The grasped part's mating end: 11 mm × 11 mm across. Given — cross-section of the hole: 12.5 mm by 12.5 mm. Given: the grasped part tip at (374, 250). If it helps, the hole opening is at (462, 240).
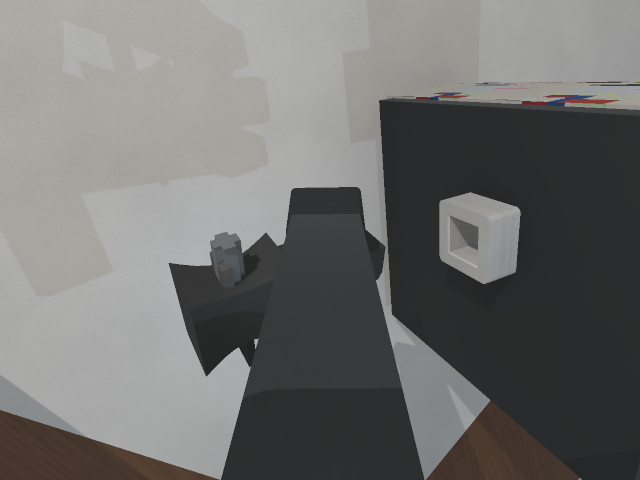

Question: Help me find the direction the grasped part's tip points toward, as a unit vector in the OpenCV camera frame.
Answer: [0.86, -0.30, 0.41]
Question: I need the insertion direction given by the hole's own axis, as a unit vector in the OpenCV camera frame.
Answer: [0.91, -0.26, 0.32]
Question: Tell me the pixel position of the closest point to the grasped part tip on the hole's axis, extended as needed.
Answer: (377, 268)
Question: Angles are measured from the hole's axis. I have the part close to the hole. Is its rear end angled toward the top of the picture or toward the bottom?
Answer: Bottom
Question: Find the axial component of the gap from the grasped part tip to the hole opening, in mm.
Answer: 30.3
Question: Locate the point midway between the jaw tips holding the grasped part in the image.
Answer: (326, 248)
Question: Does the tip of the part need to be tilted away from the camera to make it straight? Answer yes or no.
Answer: no
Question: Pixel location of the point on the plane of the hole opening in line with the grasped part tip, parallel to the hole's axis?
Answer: (460, 224)
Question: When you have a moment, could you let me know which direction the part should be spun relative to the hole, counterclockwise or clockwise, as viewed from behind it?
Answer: Counterclockwise
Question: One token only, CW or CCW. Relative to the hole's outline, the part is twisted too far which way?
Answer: CW
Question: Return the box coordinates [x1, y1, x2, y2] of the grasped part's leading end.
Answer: [363, 229, 385, 272]
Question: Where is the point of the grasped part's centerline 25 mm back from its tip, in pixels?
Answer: (295, 280)
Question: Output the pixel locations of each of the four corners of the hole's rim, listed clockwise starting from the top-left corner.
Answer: (448, 216), (477, 228), (476, 266), (448, 252)
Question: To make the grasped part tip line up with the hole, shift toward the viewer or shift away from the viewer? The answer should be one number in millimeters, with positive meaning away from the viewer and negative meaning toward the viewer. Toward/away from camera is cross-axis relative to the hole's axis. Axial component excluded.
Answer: 1.7
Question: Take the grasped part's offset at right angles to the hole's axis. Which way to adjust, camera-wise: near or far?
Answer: Far.
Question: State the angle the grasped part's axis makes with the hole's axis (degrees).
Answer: 6
